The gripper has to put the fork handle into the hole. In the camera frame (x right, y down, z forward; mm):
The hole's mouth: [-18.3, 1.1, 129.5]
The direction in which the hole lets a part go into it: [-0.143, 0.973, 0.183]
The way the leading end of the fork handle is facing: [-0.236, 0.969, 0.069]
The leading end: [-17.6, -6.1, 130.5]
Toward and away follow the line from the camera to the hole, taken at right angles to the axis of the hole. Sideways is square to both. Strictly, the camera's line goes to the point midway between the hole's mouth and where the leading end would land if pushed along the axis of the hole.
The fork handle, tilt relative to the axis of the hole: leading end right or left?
left
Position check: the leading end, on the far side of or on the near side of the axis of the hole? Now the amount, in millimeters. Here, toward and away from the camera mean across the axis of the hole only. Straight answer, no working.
far side, 2.3 mm
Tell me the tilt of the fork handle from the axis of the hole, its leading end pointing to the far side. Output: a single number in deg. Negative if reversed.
-5.8
